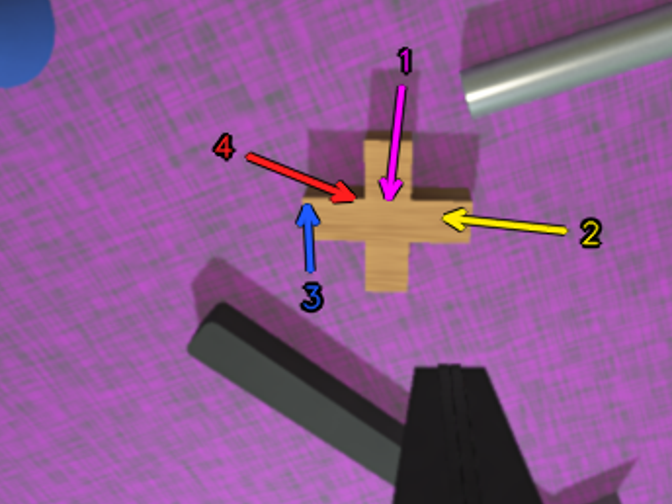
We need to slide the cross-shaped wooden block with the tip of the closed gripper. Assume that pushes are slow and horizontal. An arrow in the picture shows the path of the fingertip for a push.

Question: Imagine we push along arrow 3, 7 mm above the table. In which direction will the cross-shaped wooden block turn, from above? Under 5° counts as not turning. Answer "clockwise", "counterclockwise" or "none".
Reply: clockwise
